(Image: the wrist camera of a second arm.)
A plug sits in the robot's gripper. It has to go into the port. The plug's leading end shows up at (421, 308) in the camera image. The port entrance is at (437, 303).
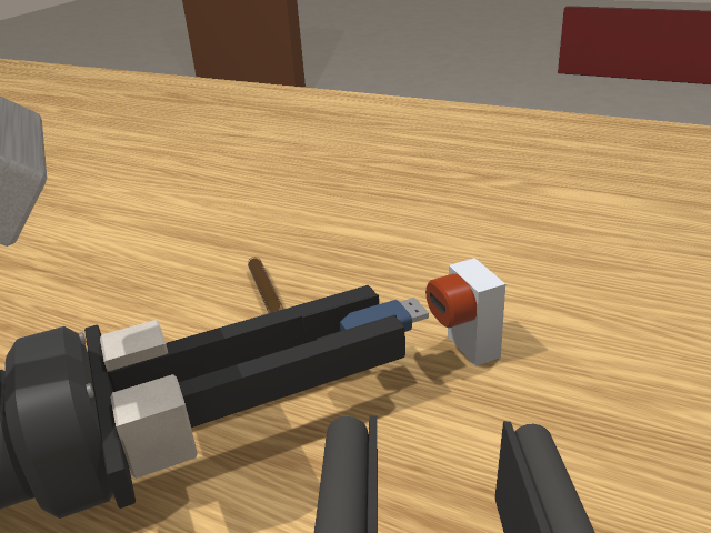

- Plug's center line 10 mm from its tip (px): (402, 314)
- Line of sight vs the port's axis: 66 deg
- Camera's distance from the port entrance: 31.6 cm
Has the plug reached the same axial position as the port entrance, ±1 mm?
No
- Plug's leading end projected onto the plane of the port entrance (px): (437, 304)
